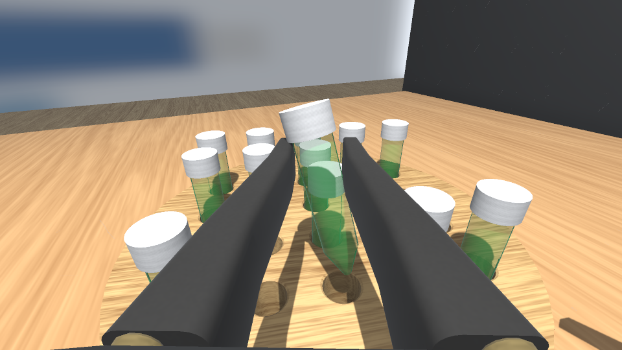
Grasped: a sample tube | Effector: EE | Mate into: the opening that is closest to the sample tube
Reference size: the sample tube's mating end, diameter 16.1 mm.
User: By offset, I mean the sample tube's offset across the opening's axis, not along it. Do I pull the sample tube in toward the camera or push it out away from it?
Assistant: Pull it in toward the camera, 4.3 mm.

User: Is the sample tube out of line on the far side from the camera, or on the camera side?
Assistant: On the far side from the camera, 4.3 mm.

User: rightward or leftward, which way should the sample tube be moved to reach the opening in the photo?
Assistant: leftward

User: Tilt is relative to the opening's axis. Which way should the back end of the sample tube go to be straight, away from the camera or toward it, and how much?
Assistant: Toward the camera, 6.2 degrees.

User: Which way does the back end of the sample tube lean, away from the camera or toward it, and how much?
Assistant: Away from the camera, 6.2 degrees.

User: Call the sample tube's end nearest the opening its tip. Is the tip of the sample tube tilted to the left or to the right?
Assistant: The tip is tilted to the right.
